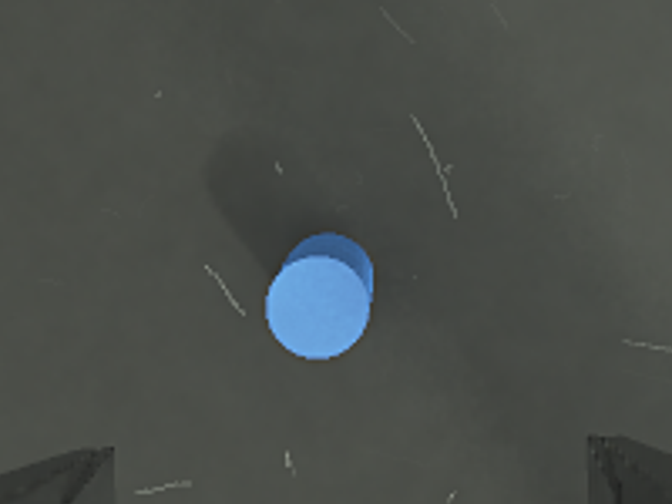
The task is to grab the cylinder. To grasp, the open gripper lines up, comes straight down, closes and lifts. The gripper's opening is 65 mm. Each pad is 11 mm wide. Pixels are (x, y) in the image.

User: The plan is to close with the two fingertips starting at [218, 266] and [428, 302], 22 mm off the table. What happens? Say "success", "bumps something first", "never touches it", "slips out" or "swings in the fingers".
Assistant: success
